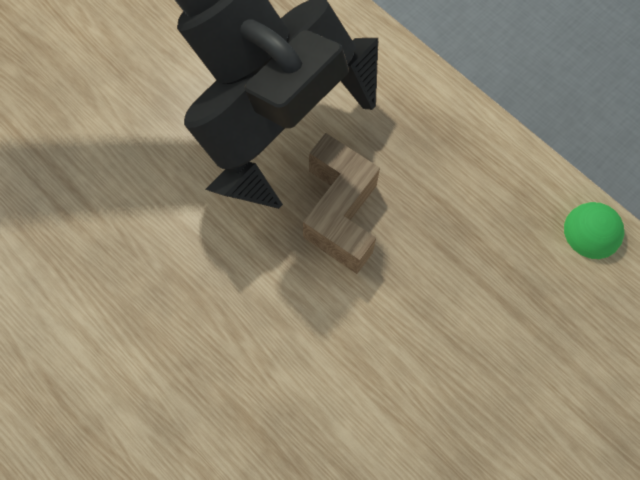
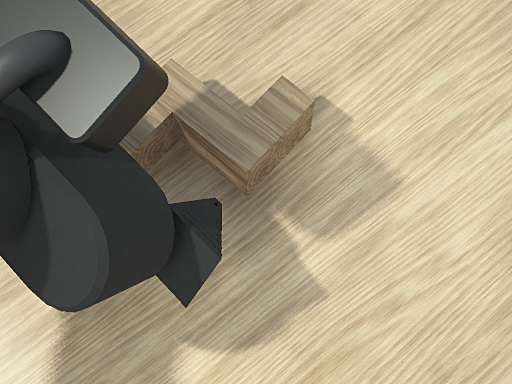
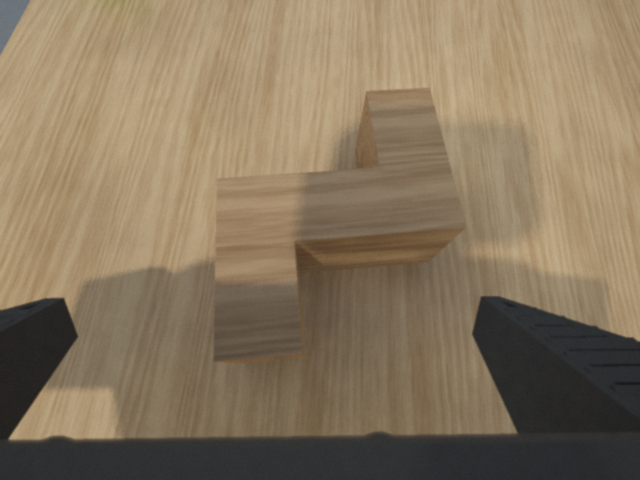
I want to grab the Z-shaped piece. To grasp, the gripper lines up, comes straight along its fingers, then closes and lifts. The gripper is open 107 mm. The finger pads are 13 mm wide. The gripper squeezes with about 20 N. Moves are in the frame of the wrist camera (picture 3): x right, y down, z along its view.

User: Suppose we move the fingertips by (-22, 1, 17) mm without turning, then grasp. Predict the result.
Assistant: It's held firmly, and lifts cleanly.
